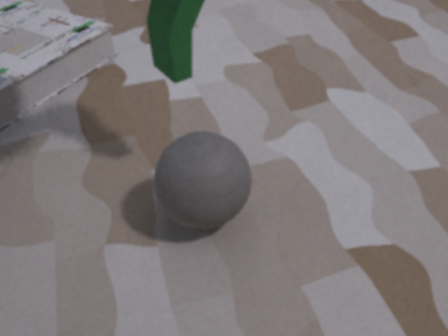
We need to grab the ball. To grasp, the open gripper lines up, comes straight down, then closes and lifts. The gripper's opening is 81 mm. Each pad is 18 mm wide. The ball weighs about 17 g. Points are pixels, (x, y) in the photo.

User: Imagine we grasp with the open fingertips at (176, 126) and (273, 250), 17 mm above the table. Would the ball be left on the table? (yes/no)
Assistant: no
